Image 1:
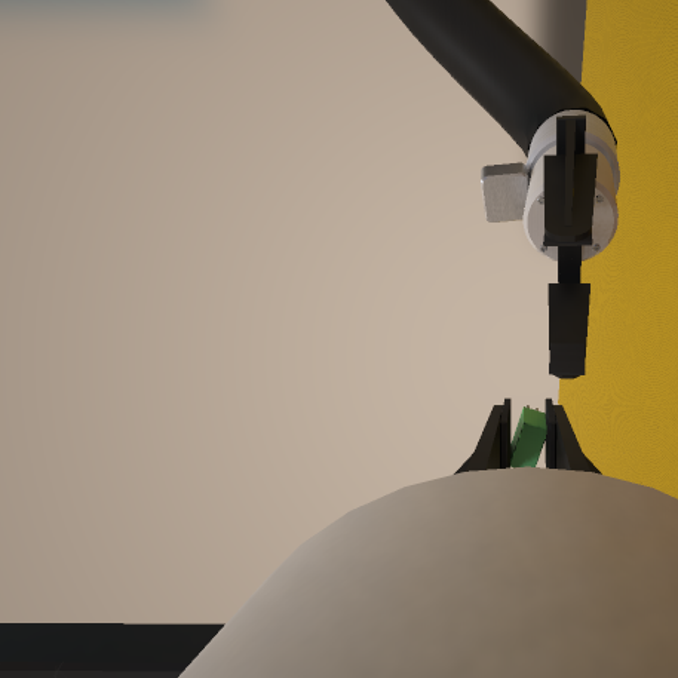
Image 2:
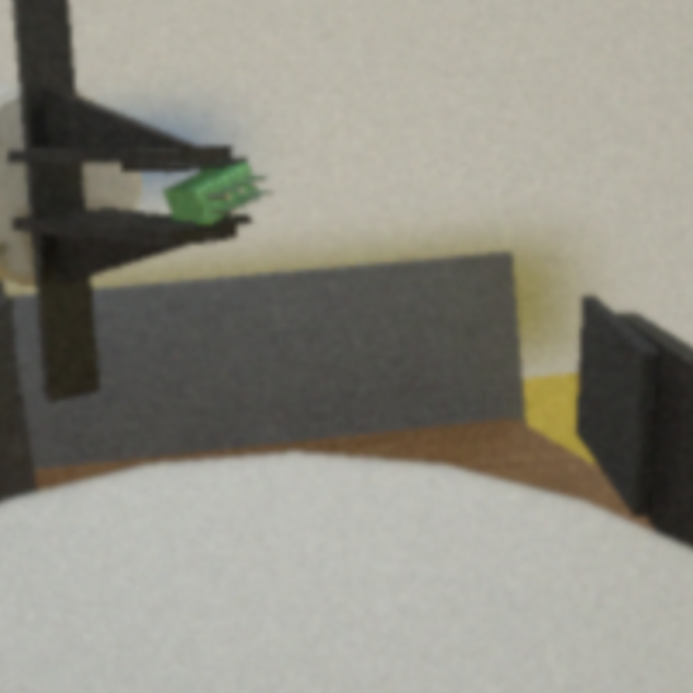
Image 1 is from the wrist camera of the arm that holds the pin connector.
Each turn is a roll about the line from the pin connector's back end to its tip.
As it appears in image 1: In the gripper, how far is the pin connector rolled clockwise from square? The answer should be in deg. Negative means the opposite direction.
+18

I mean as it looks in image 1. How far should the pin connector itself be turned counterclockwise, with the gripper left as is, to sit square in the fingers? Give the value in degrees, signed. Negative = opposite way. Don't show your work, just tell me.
+18

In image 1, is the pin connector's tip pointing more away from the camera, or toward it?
Away

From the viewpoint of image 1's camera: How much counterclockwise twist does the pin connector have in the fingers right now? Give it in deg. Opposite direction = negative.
-18
